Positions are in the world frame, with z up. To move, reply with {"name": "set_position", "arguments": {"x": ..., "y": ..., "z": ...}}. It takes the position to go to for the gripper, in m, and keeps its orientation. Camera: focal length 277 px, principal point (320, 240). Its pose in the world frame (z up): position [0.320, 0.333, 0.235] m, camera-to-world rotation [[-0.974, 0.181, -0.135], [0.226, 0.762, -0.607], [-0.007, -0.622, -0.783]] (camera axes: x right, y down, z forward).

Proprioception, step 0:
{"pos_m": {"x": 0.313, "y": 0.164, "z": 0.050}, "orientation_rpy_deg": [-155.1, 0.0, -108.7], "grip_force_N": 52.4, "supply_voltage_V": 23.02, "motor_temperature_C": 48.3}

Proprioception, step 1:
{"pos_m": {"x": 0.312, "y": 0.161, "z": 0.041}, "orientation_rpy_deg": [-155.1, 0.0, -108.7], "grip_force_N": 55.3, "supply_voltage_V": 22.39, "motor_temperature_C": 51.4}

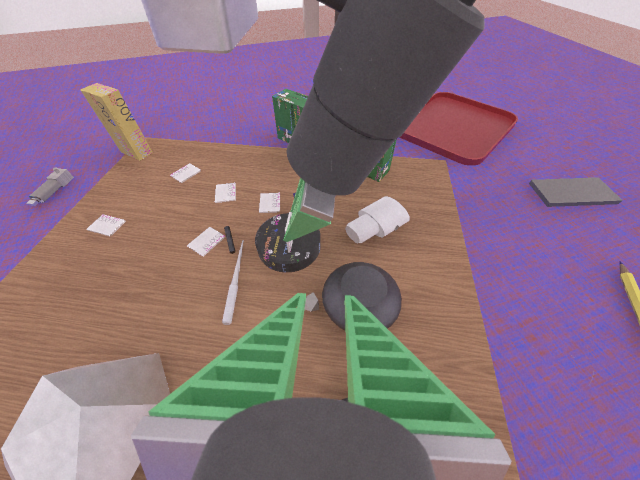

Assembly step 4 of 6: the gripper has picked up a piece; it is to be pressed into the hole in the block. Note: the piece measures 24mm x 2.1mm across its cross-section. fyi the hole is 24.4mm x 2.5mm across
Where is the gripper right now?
{"x": 0.312, "y": 0.161, "z": 0.041}
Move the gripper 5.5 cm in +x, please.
{"name": "set_position", "arguments": {"x": 0.367, "y": 0.161, "z": 0.041}}
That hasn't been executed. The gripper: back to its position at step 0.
{"name": "set_position", "arguments": {"x": 0.313, "y": 0.164, "z": 0.050}}
